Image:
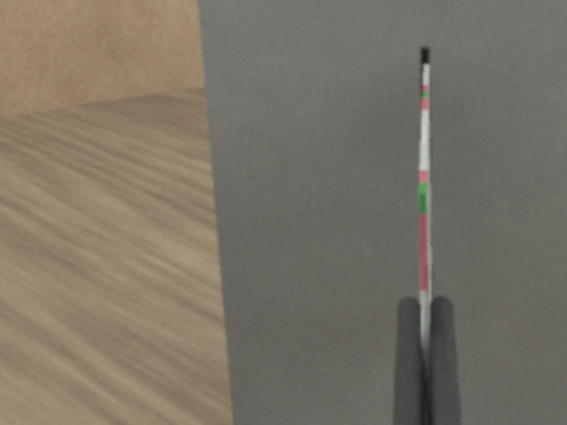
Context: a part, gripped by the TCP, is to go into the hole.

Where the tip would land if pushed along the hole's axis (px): (428, 203)
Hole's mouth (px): (427, 193)

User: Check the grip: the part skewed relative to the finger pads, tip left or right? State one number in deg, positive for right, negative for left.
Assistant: 1

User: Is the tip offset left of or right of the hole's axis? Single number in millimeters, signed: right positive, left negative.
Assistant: 0
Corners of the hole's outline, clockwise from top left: (420, 52), (429, 52), (432, 321), (425, 322)
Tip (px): (428, 207)
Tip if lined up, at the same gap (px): (427, 196)

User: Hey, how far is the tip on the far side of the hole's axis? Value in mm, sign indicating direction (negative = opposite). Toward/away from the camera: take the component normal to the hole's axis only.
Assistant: 2

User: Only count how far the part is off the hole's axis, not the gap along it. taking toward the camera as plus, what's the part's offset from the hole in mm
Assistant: -2 mm
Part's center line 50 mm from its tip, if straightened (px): (431, 300)
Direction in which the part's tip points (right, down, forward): [-0.01, -0.38, 0.93]
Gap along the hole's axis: 2 mm
